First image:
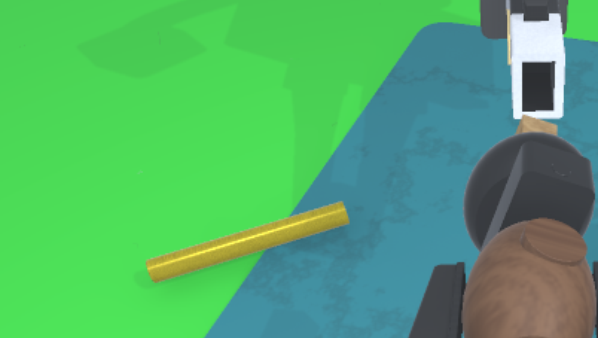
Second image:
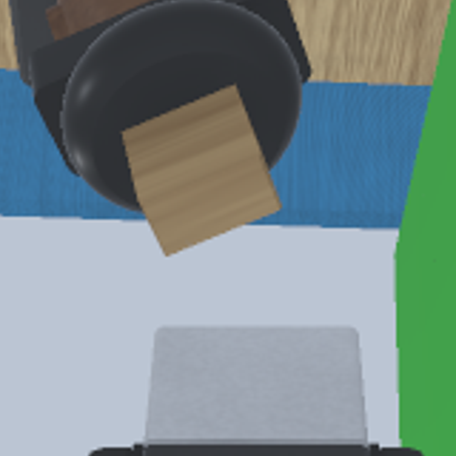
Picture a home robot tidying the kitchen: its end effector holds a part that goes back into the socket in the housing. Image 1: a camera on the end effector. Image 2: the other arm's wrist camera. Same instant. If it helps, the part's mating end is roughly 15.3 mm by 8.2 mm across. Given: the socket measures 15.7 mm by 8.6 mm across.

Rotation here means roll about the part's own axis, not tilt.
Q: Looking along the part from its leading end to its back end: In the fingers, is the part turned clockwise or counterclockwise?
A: Counterclockwise
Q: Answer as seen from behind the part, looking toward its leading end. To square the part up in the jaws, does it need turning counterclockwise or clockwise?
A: Counterclockwise
